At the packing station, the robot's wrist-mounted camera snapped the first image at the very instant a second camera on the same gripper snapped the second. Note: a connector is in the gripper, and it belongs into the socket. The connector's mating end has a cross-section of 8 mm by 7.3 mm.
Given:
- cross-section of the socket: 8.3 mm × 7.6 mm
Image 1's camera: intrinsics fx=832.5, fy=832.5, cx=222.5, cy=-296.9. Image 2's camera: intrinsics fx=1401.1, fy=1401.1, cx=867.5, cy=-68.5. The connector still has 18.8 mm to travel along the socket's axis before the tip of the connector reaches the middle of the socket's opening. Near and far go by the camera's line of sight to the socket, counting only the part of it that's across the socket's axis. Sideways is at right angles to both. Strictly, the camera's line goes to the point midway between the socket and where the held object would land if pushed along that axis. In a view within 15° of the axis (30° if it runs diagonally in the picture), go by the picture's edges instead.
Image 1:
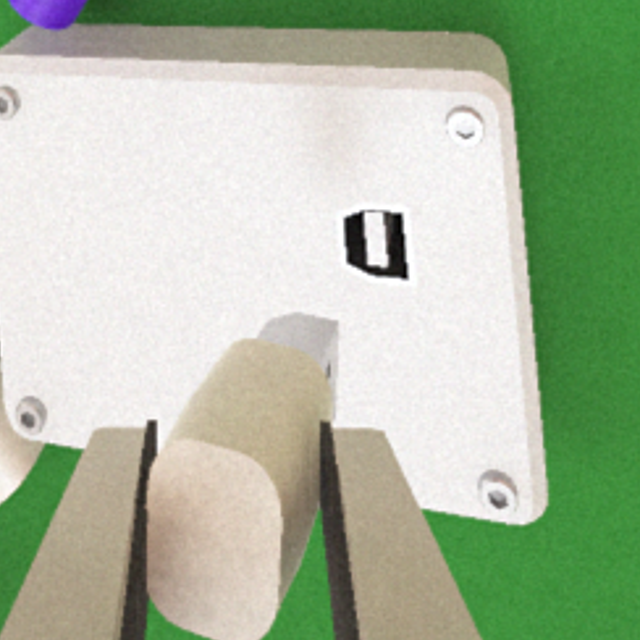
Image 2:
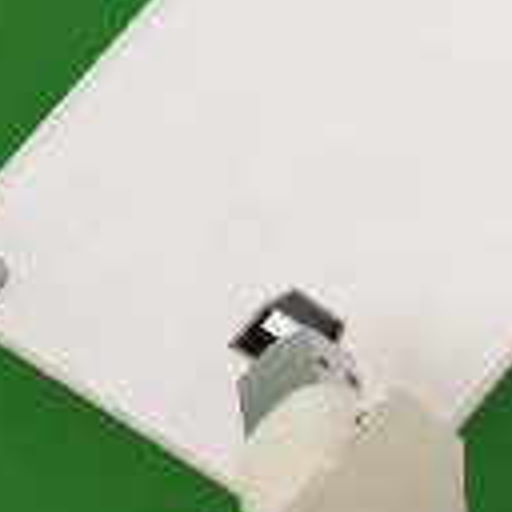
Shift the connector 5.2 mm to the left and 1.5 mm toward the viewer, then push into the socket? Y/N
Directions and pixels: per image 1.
No. That move goes the wrong way. Tilt the connector's rear end 6° to the right and 17° away from the viewer, pivoting on its leading end. Roll it 5° anticlockwise, as seen from its rear end. Shift the connector 5.2 mm to the right and 1.5 mm toward the viewer. Then push it straight in.
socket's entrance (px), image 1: (375, 243)
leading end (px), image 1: (302, 358)
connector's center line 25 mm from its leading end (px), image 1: (228, 503)
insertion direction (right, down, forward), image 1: [0.27, -0.02, 0.96]
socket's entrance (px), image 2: (293, 338)
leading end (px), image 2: (300, 368)
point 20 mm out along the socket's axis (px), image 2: (258, 421)
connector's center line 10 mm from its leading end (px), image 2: (314, 431)
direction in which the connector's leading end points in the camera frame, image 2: [-0.46, -0.28, 0.84]
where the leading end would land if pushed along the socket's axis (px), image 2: (327, 297)
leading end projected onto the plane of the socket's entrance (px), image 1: (330, 239)
